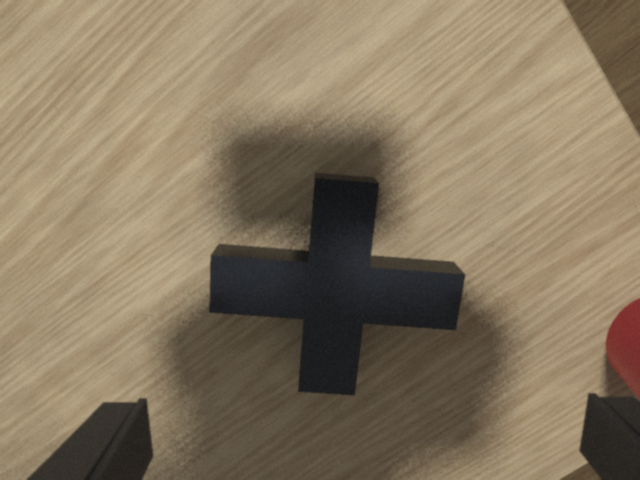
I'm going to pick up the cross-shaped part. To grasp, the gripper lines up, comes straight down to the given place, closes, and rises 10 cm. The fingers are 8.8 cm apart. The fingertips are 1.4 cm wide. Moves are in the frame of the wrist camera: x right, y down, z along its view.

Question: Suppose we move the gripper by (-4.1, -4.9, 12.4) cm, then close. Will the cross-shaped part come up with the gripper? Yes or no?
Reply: No

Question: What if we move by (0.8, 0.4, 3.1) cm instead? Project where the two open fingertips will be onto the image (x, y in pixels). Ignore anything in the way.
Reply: (221, 397) and (549, 393)
